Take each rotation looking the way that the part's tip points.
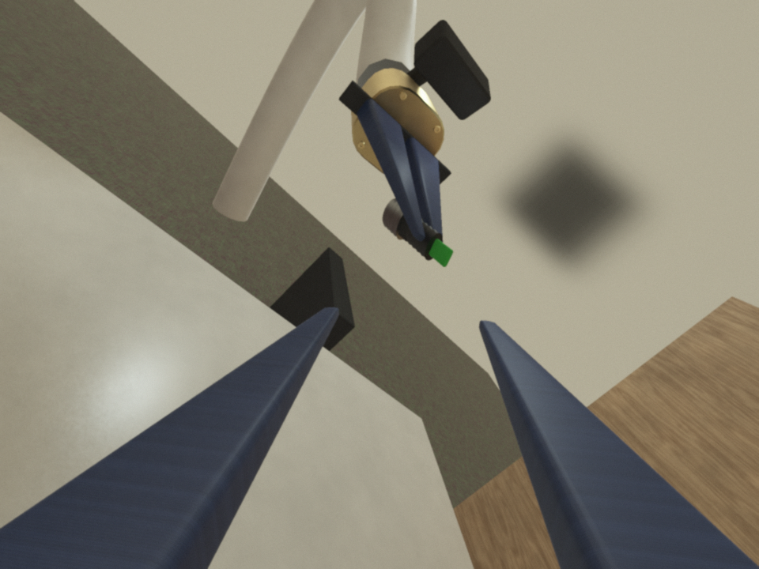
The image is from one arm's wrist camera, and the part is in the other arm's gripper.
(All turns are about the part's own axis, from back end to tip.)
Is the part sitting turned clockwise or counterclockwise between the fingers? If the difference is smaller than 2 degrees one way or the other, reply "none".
clockwise

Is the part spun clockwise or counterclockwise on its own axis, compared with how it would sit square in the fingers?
clockwise
